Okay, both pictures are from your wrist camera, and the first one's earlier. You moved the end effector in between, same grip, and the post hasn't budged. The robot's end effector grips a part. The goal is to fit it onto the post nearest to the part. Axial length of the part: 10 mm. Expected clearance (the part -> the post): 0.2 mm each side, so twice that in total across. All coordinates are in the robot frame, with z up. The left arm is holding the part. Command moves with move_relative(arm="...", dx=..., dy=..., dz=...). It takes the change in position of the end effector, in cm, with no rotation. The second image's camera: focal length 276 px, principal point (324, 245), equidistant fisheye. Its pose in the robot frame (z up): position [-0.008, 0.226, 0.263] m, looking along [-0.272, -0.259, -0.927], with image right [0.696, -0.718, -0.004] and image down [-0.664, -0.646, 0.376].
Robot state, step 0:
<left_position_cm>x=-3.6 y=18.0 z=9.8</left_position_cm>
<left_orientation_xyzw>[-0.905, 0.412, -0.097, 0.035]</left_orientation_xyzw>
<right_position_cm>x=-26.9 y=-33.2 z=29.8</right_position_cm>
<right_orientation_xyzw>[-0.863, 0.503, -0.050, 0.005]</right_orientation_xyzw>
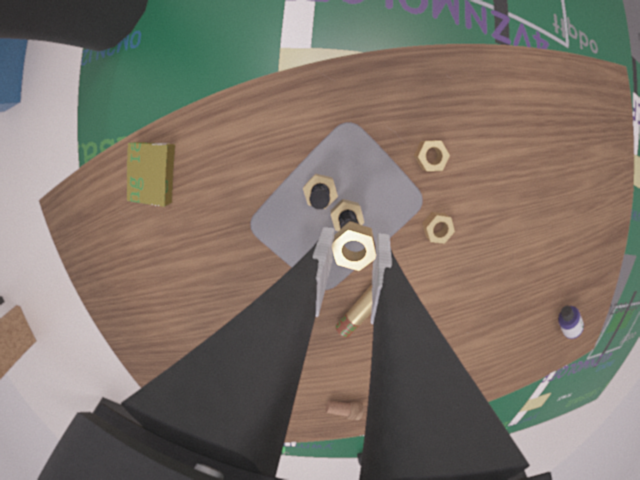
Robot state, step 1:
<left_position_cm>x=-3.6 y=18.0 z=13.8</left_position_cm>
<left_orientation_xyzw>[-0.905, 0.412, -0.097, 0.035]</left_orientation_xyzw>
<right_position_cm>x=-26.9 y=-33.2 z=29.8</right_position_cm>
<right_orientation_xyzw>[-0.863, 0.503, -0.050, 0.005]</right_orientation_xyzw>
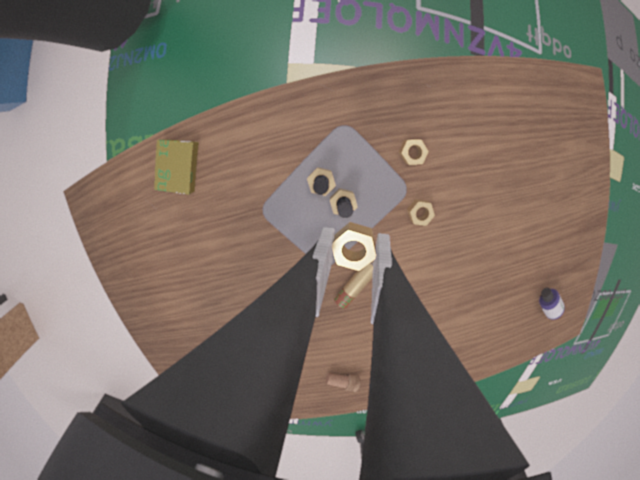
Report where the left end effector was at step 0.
x=-3.6 y=18.0 z=9.8

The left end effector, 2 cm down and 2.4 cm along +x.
move_relative(arm="left", dx=2.4, dy=0.0, dz=-2.0)
